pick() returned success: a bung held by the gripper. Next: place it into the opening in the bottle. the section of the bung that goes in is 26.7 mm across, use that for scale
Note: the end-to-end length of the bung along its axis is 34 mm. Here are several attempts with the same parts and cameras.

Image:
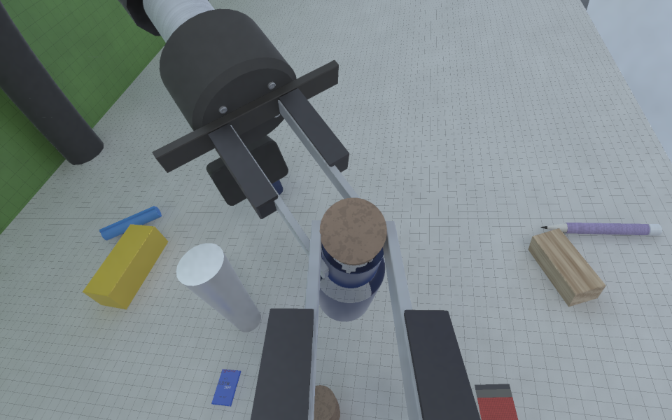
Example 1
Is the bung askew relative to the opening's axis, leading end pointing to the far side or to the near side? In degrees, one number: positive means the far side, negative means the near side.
11.0
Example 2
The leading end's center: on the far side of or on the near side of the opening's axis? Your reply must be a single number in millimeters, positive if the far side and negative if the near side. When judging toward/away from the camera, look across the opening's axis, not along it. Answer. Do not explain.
-2.2
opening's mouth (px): [353, 242]

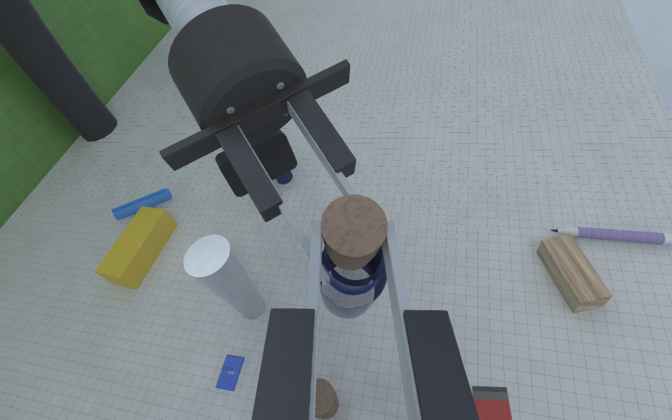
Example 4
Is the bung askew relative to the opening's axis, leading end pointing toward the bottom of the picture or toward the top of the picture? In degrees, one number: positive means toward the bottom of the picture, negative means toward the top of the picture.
3.5
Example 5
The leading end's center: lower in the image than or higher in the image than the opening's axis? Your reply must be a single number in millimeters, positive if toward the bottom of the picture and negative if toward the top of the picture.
-0.2
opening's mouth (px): [355, 253]

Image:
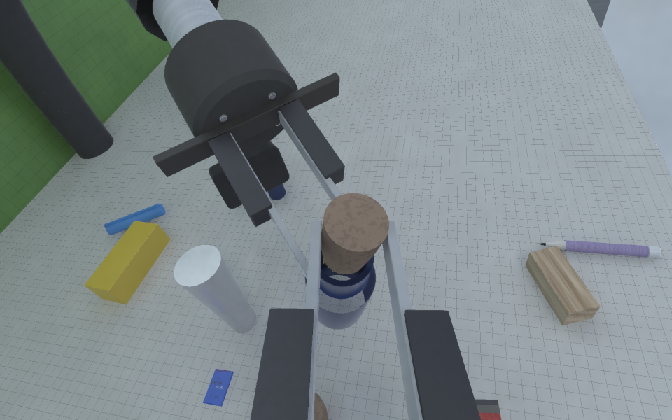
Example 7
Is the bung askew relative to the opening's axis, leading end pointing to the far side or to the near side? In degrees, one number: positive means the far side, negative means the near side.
-7.6
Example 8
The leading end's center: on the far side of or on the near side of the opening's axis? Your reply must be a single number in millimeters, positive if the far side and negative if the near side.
-3.3
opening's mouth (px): [342, 255]
